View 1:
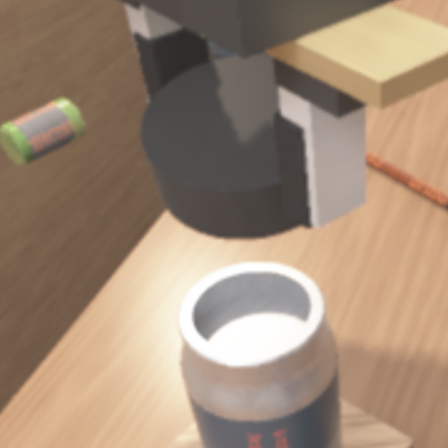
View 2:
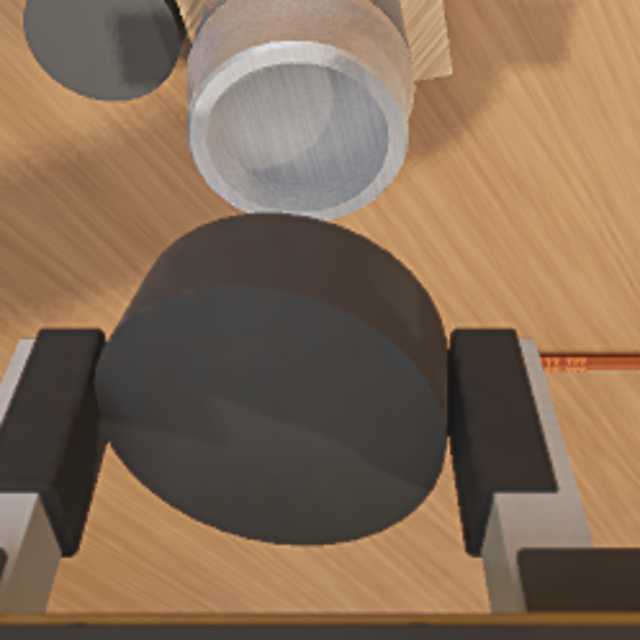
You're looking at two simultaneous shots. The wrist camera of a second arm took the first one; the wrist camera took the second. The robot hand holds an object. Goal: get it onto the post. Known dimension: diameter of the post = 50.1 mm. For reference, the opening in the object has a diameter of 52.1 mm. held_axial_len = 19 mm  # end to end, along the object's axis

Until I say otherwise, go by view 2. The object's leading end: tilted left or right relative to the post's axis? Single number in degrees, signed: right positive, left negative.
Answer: 9

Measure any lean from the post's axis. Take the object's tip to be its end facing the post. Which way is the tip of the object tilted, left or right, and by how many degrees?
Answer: Right, 9 degrees

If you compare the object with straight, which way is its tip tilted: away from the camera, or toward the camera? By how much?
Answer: Away from the camera, 7 degrees

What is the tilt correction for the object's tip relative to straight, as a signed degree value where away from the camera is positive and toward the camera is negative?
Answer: -7°

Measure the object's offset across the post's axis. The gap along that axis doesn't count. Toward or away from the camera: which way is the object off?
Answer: Away from the camera
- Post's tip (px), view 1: x=251, y=308
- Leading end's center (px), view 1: x=251, y=170
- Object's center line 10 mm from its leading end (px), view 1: x=246, y=142
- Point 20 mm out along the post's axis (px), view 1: x=243, y=262
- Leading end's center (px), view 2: x=289, y=343
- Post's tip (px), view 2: x=297, y=142
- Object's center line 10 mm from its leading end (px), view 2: x=276, y=386
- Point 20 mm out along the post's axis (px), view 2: x=294, y=199
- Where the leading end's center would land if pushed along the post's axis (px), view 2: x=298, y=169
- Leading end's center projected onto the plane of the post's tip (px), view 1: x=269, y=298
